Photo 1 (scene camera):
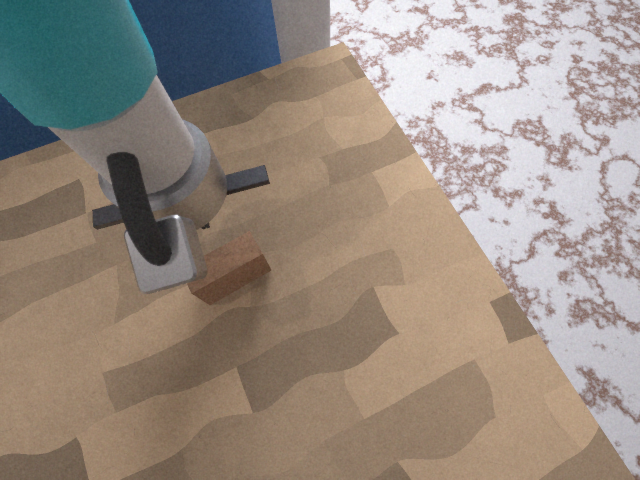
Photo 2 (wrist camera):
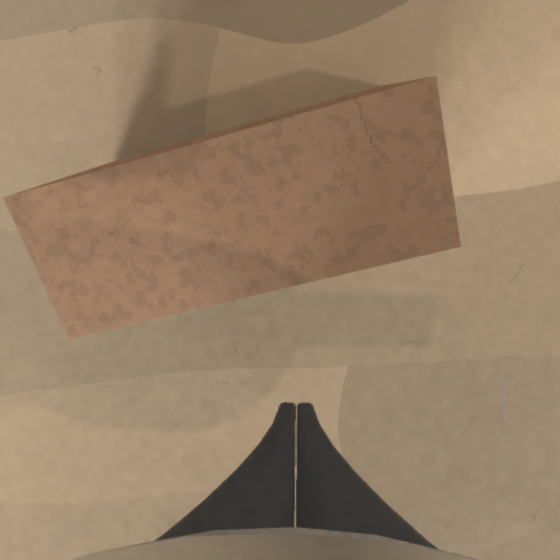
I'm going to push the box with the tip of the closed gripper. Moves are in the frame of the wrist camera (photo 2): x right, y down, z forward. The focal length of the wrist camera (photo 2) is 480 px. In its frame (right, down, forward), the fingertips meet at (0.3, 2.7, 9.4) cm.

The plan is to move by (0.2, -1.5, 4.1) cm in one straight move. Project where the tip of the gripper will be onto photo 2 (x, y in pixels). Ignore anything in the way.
(297, 319)

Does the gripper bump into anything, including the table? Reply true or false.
true

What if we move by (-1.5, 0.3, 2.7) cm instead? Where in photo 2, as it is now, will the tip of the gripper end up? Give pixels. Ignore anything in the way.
(231, 396)

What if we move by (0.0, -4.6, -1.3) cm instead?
(299, 165)

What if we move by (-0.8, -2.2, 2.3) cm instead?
(261, 299)
